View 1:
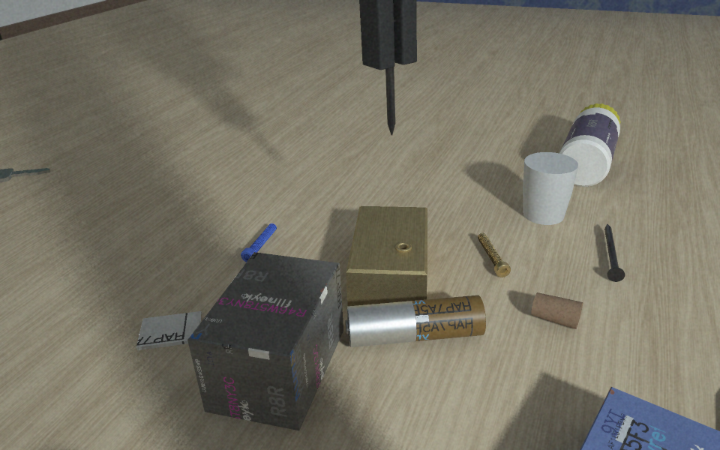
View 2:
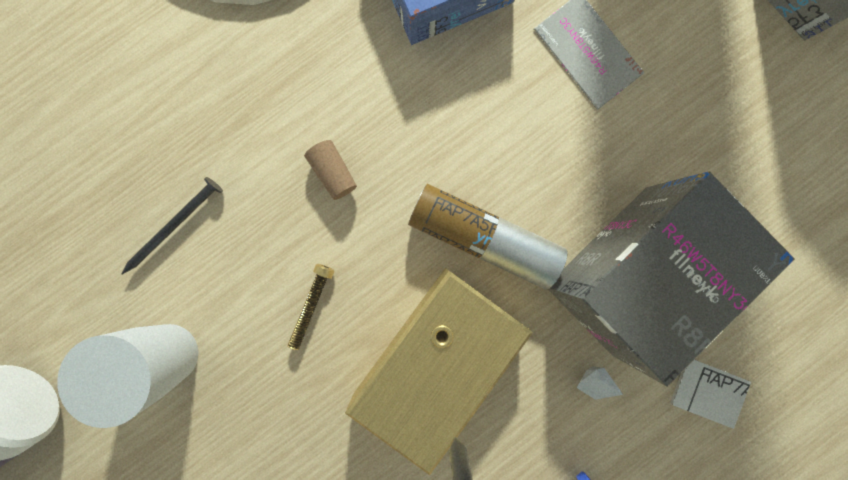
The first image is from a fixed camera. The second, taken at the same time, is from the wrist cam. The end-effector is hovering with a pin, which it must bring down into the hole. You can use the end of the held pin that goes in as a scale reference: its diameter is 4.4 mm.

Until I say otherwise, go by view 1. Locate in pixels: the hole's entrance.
(403, 246)
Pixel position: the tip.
(391, 135)
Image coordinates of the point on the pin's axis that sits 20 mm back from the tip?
(390, 98)
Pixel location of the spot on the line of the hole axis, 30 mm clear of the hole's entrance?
(403, 200)
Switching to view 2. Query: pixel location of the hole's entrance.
(442, 337)
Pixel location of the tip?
(455, 438)
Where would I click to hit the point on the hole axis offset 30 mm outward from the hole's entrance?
(447, 356)
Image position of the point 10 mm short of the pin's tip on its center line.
(459, 459)
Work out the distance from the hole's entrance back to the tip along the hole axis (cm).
6.41
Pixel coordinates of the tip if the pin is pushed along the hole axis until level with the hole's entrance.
(441, 366)
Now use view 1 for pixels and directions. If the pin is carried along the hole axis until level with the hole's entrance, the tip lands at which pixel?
(392, 236)
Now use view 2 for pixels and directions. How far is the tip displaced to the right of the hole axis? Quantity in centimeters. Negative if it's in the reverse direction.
-0.02
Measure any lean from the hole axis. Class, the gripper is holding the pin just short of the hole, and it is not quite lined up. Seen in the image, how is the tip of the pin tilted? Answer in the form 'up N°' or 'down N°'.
up 2°
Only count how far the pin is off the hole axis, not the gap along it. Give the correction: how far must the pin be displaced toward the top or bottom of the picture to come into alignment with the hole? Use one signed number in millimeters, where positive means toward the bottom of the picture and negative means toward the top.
-12.1 mm
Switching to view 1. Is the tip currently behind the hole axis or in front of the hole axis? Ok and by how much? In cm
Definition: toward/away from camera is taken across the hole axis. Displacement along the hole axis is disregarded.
1.01 cm behind
